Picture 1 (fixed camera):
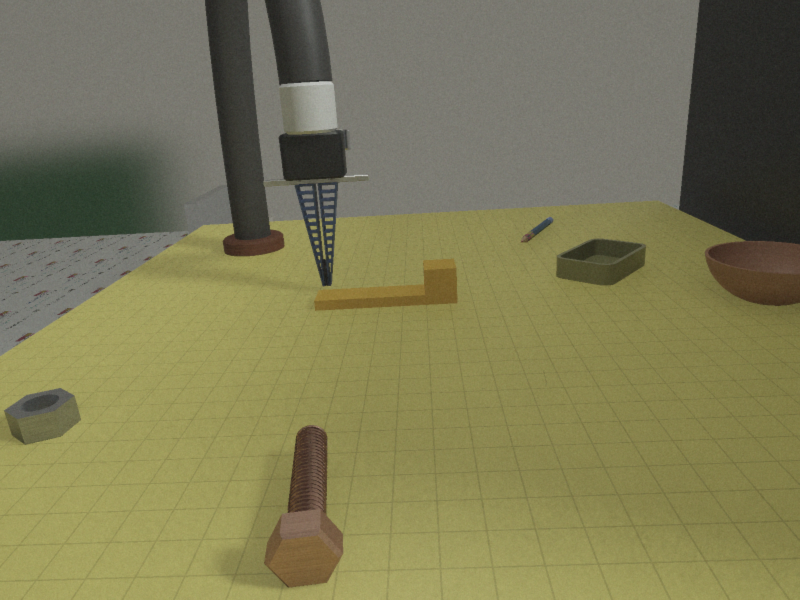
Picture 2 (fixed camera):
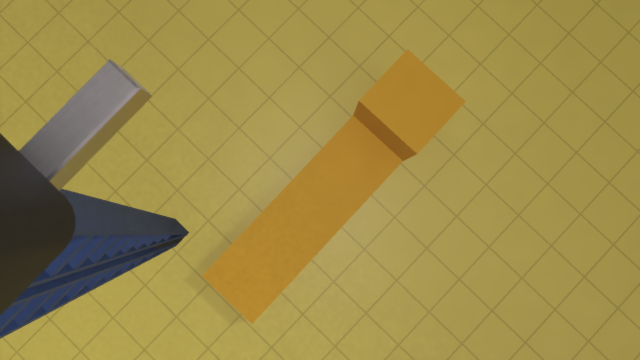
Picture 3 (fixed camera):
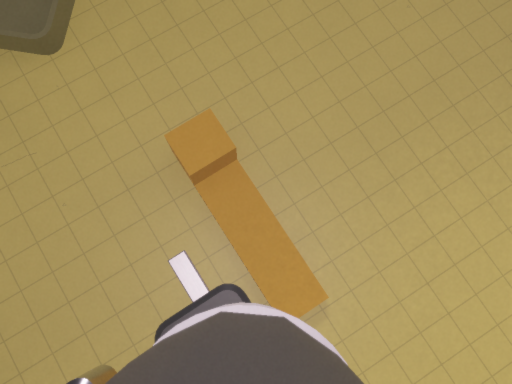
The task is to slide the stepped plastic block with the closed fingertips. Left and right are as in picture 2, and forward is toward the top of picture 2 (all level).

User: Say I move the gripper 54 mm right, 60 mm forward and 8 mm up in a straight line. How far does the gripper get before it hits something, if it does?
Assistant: All the way
